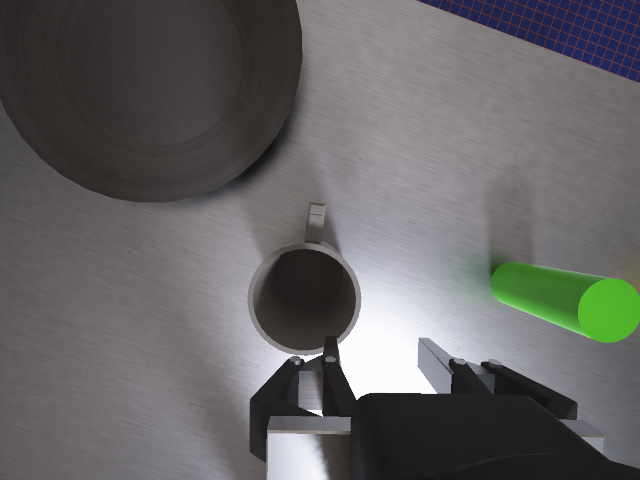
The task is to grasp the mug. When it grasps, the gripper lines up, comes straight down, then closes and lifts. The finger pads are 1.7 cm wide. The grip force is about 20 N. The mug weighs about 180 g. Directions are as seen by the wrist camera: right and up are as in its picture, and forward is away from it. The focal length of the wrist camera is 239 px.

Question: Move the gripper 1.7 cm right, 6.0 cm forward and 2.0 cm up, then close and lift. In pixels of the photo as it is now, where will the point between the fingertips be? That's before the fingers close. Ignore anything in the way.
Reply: (380, 291)

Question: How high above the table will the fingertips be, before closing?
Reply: 4.2 cm

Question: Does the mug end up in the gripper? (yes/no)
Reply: no

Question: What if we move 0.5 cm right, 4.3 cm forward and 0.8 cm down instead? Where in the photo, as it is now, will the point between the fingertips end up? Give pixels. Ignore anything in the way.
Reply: (369, 334)

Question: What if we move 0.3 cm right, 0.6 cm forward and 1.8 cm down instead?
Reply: (379, 377)
